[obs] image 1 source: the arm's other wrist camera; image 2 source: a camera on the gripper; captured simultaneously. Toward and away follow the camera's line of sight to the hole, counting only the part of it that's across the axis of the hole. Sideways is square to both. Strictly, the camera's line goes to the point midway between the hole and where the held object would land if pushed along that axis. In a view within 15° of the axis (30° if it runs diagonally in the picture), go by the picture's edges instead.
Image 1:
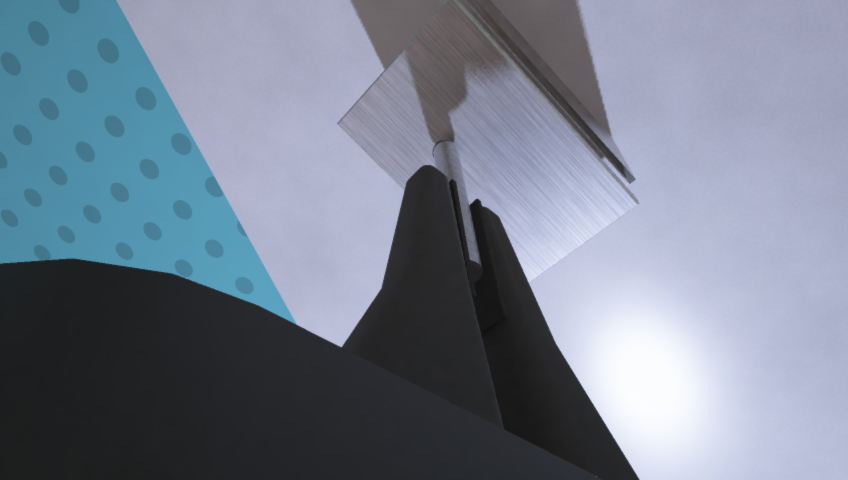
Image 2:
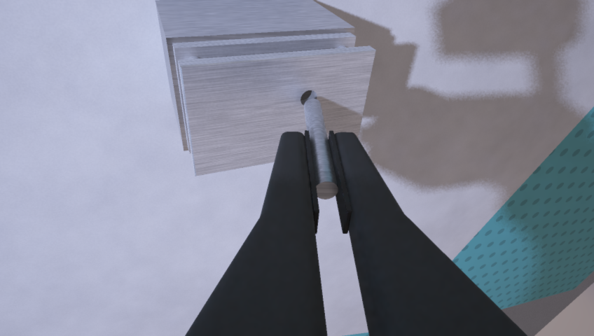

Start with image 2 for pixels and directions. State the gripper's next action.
Swing the held pin's back end 14.1° to the right and 12.1° away from the viewer, pivoting on its leading end. Shift the held pin 0.8 mm to the right and 1.0 mm toward the viewer. Then push it straight in.
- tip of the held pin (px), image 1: (445, 152)
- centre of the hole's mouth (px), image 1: (444, 152)
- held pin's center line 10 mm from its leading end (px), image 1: (449, 173)
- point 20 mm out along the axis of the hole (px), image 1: (430, 177)
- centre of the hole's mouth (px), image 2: (308, 98)
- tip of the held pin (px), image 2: (312, 106)
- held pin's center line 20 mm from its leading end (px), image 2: (317, 138)
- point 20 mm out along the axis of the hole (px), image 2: (333, 127)
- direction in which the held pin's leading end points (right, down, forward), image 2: [-0.04, -0.62, 0.79]
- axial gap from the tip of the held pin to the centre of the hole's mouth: 3.5 mm
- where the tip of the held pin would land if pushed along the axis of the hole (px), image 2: (308, 101)
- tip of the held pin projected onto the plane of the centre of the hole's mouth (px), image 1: (448, 148)

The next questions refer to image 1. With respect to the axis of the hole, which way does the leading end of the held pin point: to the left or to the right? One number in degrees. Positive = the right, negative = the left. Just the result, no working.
-17.8

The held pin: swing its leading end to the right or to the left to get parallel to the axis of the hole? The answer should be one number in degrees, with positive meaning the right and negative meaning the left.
+17.8
